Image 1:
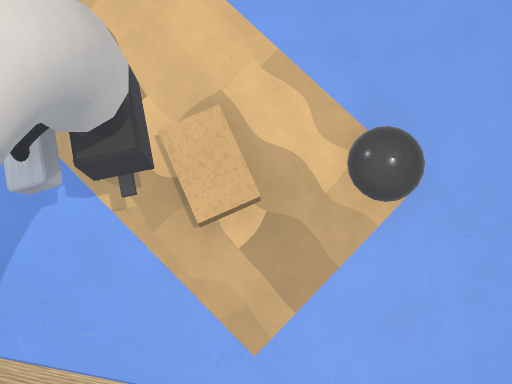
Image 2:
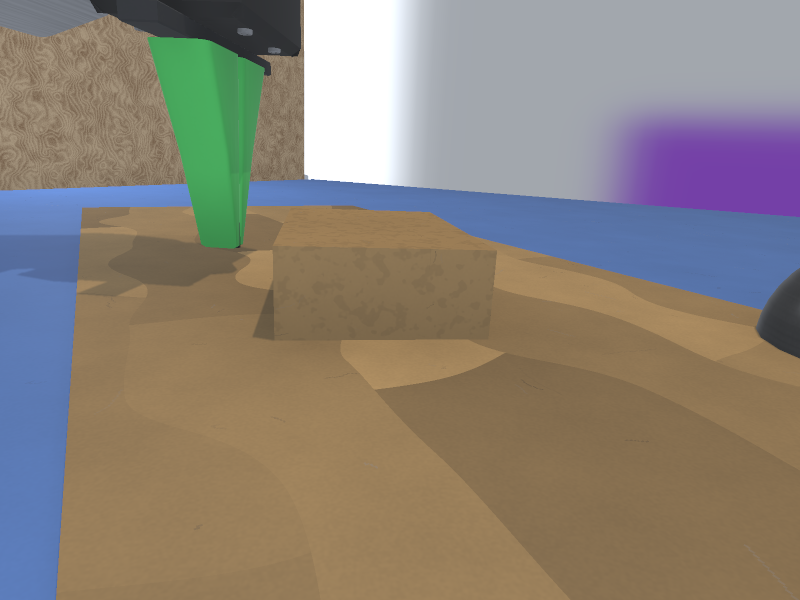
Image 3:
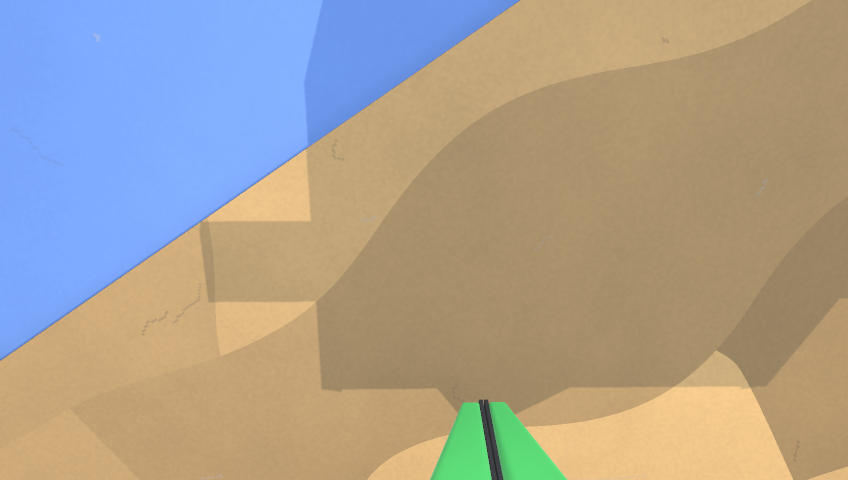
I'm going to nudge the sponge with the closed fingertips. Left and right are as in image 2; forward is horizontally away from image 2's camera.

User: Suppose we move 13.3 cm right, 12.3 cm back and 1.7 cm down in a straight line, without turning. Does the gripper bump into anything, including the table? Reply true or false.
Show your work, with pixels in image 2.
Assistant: Path of the gripper's tip: [222, 246] to [679, 462]
Height above the table: 1.1 cm to -0.7 cm
After 3.0 cm, a finger hits the sponge at [288, 215].
Answer: true
